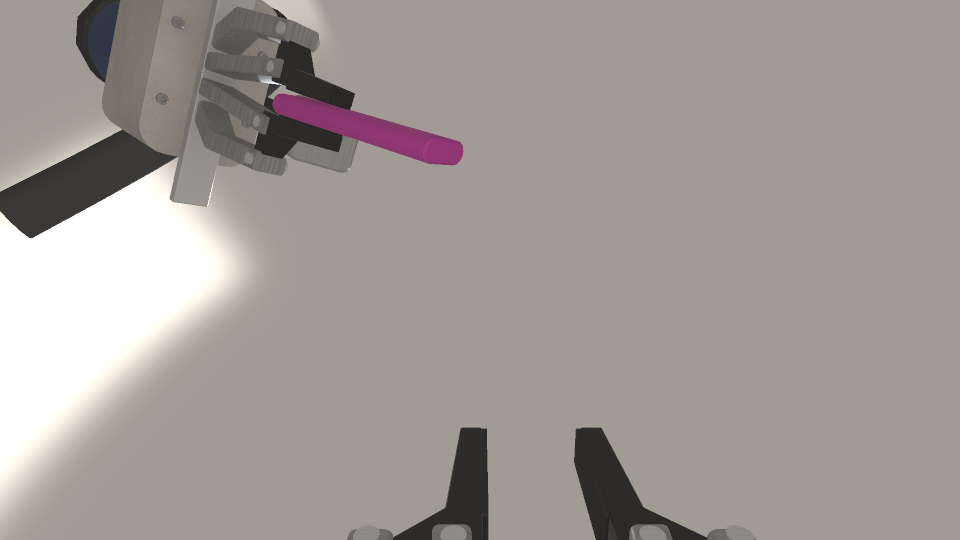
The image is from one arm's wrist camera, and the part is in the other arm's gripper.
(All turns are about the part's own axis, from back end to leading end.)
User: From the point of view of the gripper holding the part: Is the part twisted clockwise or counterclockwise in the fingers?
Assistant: Clockwise
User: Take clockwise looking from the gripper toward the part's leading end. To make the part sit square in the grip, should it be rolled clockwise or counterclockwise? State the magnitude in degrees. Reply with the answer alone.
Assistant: Counterclockwise, 9°
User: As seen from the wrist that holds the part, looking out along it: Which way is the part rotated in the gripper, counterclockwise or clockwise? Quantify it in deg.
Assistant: Clockwise, 9°
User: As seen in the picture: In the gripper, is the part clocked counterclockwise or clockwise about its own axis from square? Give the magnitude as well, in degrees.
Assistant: Counterclockwise, 9°
